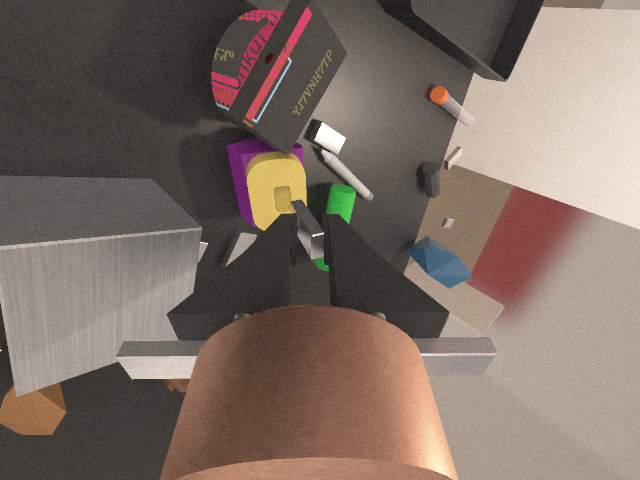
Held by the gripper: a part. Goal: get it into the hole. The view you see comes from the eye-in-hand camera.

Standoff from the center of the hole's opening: 24.4 mm
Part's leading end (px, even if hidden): (296, 211)
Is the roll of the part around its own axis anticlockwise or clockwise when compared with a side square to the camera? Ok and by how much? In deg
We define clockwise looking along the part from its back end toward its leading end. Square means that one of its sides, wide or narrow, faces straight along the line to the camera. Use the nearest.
Clockwise, 25 degrees
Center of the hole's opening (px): (282, 200)
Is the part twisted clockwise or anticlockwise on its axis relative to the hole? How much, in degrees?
Clockwise, 2 degrees
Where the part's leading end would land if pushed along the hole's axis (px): (288, 188)
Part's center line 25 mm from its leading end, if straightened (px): (306, 242)
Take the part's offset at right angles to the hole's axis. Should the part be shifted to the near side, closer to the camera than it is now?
No
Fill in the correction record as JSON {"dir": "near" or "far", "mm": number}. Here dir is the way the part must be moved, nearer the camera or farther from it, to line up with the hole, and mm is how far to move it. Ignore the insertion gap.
{"dir": "far", "mm": 6.7}
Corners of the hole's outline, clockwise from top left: (272, 188), (289, 186), (291, 211), (275, 213)
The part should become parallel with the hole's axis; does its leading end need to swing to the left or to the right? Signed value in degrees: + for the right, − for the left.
+8
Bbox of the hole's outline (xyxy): [272, 186, 291, 213]
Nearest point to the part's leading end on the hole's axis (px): (289, 224)
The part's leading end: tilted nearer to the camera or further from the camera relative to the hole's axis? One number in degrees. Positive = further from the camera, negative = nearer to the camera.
-2
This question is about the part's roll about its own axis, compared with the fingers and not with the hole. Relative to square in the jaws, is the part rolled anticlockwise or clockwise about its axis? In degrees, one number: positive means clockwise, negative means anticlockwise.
+1
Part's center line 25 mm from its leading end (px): (314, 240)
